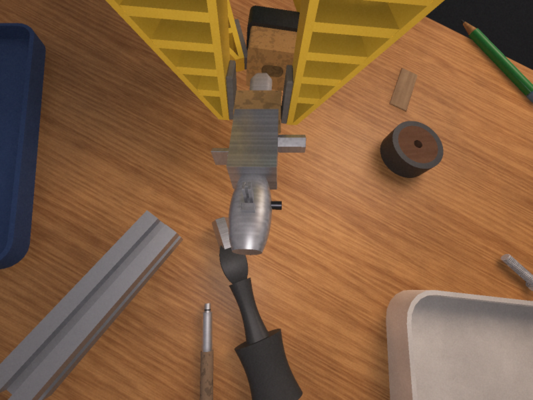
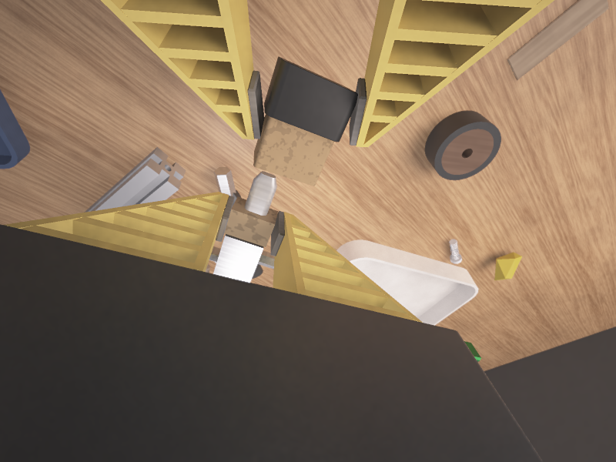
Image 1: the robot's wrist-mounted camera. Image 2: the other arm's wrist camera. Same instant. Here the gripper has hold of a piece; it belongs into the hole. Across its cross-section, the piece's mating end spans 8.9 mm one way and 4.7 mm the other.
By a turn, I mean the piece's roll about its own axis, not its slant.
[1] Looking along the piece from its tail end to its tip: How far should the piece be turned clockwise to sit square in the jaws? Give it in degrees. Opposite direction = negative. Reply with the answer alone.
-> +6

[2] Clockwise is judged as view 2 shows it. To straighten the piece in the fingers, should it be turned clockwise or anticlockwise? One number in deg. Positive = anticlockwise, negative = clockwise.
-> +6

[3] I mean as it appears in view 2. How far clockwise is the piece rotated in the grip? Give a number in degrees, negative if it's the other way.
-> +6

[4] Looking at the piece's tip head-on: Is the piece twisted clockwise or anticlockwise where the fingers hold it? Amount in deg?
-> clockwise, 6°
